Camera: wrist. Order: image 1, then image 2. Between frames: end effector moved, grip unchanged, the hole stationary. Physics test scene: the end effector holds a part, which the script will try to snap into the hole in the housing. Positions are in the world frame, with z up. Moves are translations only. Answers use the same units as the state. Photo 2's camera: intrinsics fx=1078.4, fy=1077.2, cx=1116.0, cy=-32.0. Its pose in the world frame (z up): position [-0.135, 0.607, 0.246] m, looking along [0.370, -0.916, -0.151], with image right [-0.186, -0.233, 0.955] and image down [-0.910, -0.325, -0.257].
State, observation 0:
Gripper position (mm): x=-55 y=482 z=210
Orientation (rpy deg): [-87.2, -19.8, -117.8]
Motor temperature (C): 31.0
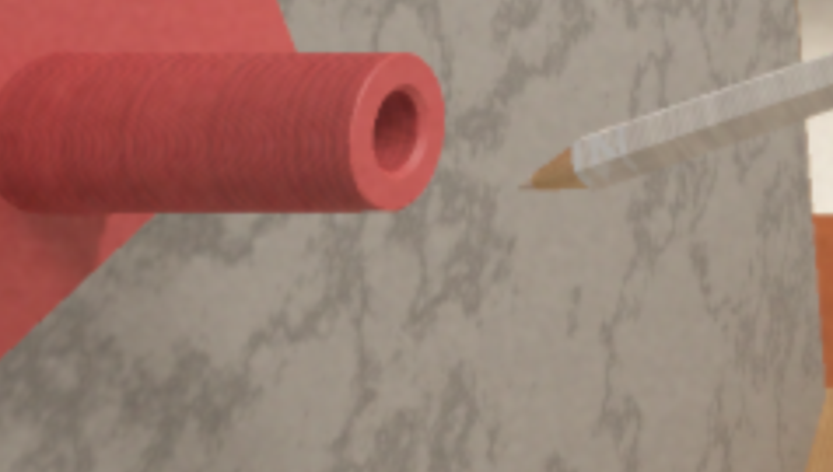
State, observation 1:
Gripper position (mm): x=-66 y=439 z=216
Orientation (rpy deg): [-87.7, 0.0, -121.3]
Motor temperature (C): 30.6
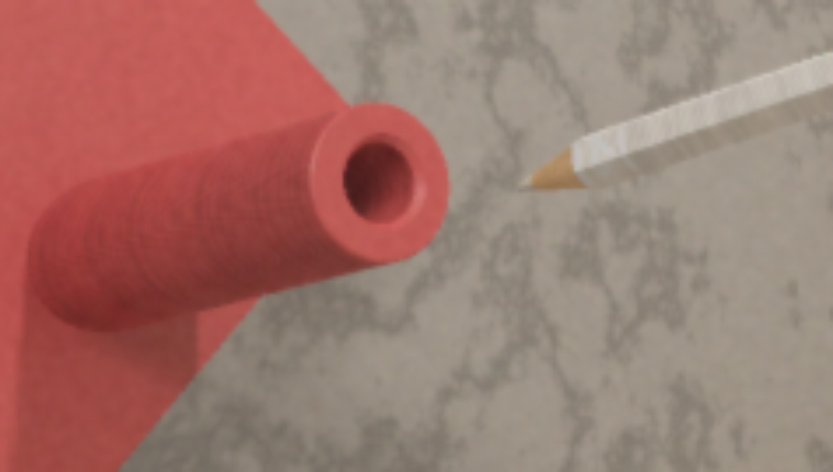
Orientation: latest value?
[-87.7, 0.0, -121.3]
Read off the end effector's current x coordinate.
-66
